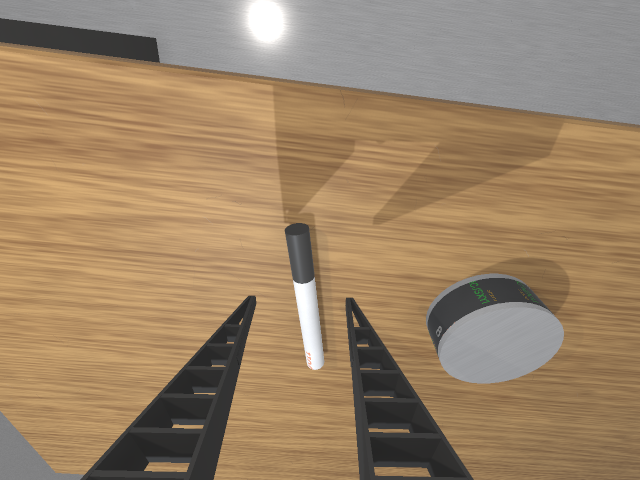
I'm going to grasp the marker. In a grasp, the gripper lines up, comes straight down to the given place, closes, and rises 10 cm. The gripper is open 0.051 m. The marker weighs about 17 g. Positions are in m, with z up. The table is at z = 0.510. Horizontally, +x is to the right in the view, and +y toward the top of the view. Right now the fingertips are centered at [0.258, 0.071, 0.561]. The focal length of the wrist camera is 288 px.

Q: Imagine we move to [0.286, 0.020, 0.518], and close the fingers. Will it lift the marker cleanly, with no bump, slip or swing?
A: No.

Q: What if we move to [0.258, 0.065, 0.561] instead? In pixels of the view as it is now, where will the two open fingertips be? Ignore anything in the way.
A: [257, 306] and [344, 308]

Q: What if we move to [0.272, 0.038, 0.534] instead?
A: [288, 305] and [360, 307]

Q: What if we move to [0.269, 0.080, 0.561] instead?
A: [274, 287] and [366, 289]
